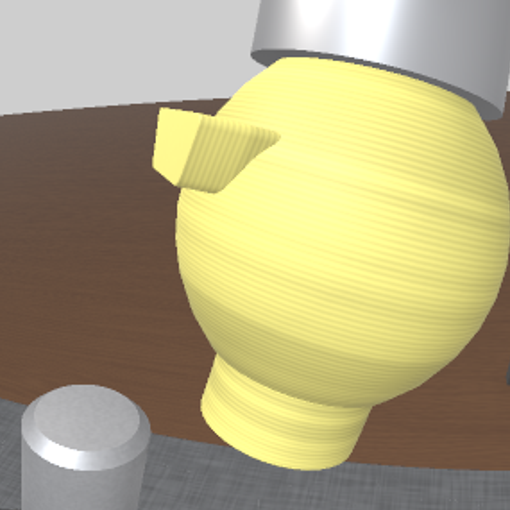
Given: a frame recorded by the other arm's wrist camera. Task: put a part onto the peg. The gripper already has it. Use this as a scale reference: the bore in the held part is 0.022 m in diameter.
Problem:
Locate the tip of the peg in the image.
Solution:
(87, 415)
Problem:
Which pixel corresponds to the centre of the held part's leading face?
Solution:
(277, 423)
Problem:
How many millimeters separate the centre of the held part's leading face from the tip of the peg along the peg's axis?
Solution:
2.5 mm
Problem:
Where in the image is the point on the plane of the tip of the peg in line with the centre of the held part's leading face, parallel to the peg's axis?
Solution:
(273, 435)
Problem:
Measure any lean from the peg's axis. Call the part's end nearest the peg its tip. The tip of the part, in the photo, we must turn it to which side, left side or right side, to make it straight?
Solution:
right
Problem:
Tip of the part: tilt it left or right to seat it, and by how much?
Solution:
Right by 6°
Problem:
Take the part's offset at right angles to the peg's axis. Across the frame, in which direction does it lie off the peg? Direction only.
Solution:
right
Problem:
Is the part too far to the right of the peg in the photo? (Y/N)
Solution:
Y
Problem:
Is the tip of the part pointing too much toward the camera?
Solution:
Yes
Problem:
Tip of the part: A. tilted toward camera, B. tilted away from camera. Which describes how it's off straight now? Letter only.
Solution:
A
